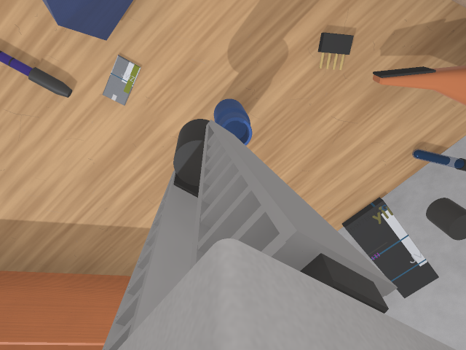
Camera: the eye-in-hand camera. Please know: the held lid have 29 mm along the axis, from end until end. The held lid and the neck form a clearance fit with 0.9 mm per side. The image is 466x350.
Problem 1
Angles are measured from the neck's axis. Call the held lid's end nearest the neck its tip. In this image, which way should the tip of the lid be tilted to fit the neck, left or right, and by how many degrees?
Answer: Left, 2 degrees

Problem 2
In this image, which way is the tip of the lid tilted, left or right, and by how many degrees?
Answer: Right, 2 degrees

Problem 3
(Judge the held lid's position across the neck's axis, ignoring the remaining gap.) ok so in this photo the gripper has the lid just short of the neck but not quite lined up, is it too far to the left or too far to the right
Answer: too far to the left

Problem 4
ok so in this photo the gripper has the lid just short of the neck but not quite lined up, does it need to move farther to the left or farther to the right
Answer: farther to the right

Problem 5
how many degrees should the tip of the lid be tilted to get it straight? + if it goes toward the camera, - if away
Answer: -7°

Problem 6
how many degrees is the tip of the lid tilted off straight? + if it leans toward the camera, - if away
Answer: +7°

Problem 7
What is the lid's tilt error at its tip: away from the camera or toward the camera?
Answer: The tip is off by 7° toward the camera.
